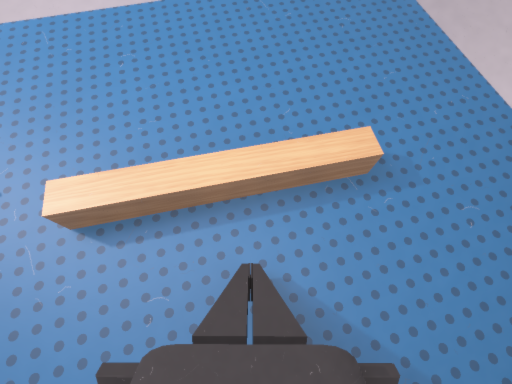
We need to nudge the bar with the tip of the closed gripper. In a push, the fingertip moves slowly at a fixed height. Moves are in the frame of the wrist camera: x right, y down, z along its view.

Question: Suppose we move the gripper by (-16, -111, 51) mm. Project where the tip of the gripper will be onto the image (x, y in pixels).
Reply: (232, 122)

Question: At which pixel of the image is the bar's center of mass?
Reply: (223, 176)

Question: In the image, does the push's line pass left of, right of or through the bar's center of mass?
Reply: Right of it

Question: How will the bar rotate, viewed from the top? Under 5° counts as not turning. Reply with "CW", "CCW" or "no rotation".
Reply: CCW
